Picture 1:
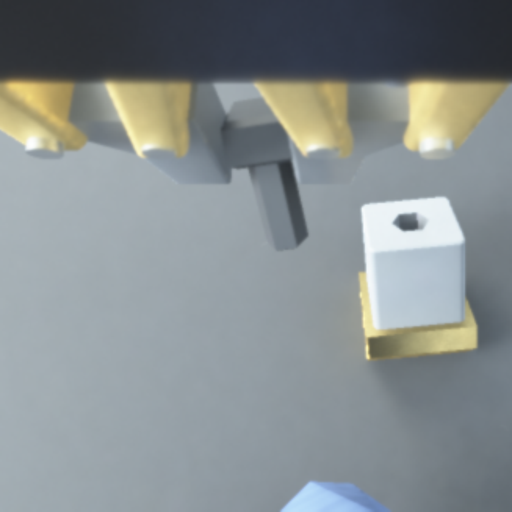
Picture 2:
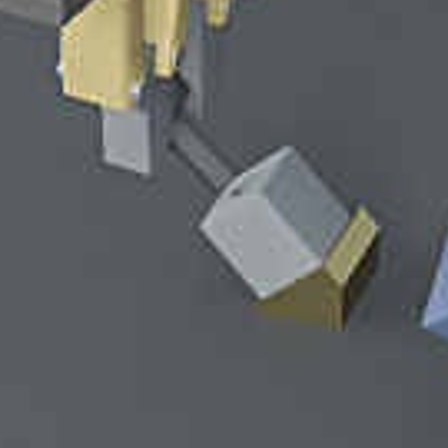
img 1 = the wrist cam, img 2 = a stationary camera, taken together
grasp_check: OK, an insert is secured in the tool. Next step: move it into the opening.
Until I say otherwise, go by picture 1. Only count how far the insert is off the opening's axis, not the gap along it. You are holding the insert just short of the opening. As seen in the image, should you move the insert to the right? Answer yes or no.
Yes

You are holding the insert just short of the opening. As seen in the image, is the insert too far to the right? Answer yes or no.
No

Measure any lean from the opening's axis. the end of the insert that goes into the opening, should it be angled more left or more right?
left

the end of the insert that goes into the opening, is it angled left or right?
right

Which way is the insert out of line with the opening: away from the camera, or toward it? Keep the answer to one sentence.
It is out of line toward the camera.

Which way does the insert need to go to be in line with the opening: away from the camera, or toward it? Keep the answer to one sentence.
It needs to go away from the camera.
